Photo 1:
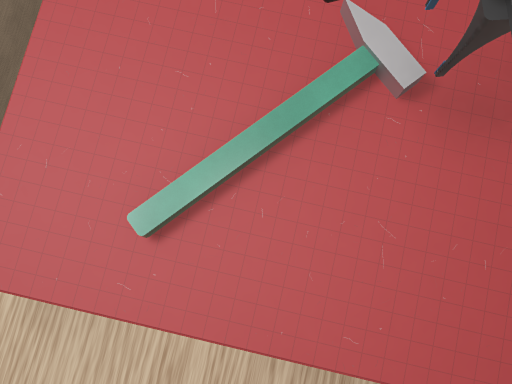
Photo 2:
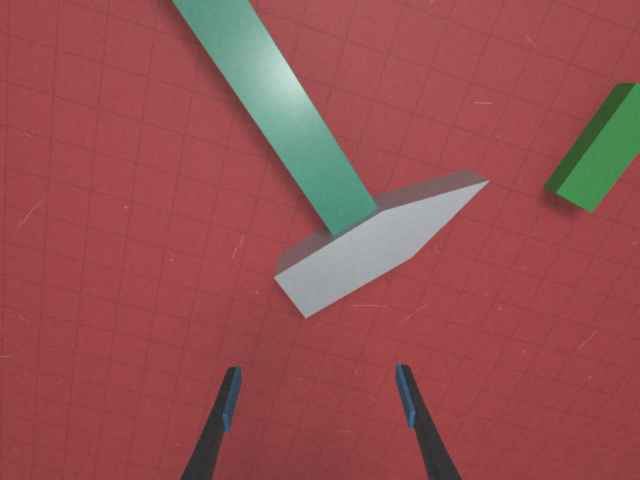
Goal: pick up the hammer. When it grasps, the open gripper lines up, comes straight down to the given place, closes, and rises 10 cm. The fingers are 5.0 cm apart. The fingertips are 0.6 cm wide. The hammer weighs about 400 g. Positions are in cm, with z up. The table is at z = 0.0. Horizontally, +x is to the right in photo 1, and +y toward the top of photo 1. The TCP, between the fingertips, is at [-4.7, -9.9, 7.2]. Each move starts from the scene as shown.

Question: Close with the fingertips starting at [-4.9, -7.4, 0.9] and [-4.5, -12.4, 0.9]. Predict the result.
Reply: It slips out as the fingers close.

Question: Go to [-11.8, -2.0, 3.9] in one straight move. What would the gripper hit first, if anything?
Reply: Nothing

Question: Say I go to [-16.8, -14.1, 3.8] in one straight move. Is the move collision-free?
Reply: Yes
